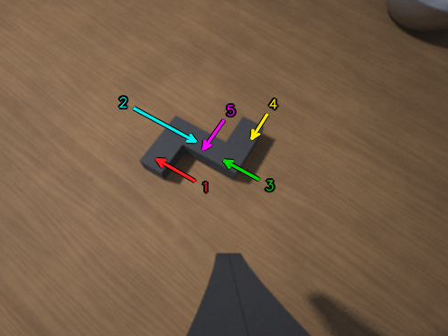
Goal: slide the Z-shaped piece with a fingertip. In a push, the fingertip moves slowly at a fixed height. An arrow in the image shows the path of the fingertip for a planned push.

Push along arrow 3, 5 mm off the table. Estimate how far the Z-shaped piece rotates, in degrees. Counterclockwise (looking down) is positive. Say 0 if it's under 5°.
0
